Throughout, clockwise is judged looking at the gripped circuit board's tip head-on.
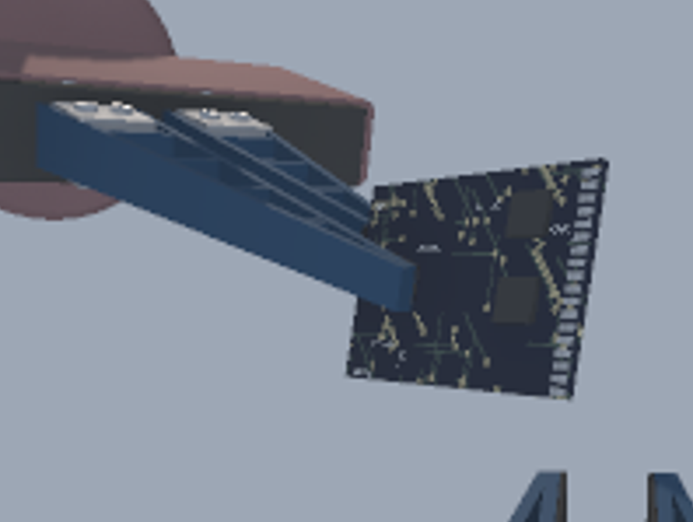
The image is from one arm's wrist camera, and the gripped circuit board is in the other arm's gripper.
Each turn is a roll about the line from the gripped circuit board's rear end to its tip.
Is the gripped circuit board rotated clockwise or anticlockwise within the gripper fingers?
clockwise

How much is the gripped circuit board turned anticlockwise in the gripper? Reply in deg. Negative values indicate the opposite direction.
-15
